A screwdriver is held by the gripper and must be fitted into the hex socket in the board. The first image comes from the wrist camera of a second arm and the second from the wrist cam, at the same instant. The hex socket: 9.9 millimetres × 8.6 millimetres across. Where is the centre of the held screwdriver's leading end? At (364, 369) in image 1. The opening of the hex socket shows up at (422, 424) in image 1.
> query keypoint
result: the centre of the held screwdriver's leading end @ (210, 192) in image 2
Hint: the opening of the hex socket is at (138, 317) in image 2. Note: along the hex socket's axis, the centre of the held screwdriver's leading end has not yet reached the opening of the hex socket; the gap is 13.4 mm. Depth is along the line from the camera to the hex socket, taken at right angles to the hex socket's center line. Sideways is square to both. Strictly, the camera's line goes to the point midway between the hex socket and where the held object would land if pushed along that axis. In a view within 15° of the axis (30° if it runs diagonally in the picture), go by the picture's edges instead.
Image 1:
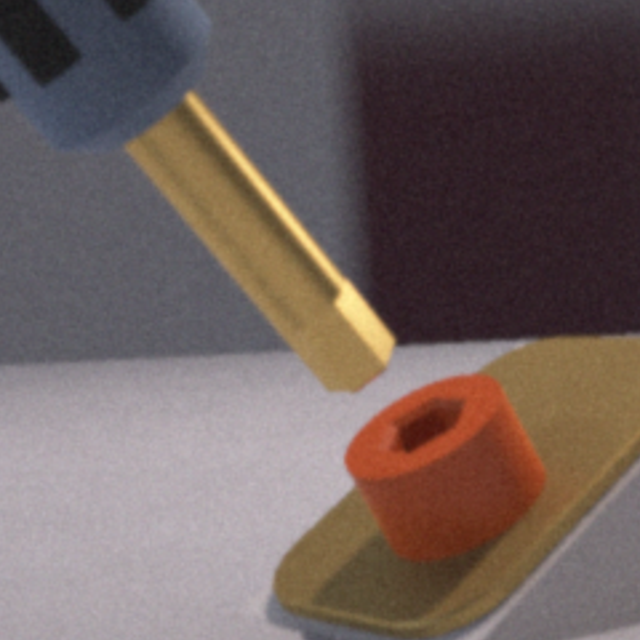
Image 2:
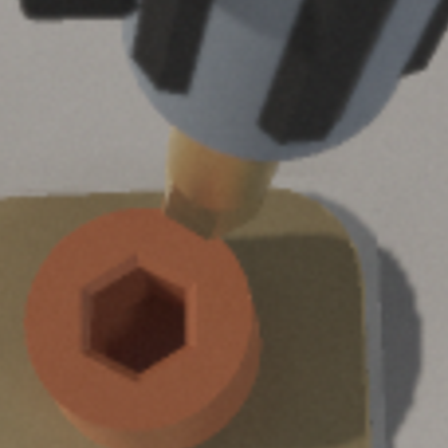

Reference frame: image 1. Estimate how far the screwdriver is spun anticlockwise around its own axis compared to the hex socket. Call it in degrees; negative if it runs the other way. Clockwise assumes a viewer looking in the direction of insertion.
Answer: -2
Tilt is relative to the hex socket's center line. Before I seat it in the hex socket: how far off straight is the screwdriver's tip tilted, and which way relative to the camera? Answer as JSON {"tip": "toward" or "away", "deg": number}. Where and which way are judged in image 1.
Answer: {"tip": "away", "deg": 5}
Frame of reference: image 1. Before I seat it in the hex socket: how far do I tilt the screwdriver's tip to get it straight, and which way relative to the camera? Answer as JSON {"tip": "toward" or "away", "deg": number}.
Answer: {"tip": "toward", "deg": 5}
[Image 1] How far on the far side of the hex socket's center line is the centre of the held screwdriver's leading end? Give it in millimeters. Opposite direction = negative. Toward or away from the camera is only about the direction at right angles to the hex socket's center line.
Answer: -10.1
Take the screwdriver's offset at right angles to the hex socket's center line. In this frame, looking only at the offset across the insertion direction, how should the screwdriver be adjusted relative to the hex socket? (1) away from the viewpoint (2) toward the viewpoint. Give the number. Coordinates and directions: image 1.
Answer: 1
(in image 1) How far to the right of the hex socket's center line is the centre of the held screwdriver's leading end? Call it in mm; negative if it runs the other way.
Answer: -2.7
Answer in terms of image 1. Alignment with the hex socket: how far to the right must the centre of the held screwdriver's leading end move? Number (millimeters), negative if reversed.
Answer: 2.7
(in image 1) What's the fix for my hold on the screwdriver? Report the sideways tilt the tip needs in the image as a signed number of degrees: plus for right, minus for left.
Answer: -9°
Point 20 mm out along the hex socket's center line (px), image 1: (343, 281)
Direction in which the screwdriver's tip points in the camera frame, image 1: [0.59, 0.72, 0.37]
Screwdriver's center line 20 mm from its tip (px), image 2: (235, 117)
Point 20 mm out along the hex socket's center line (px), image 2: (109, 257)
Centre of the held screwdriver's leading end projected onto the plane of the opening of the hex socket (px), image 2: (223, 236)
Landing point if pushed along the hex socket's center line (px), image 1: (419, 468)
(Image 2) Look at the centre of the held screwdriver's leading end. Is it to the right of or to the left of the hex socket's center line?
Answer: Right
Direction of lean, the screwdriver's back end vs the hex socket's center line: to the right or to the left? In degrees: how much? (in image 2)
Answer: 10 deg right
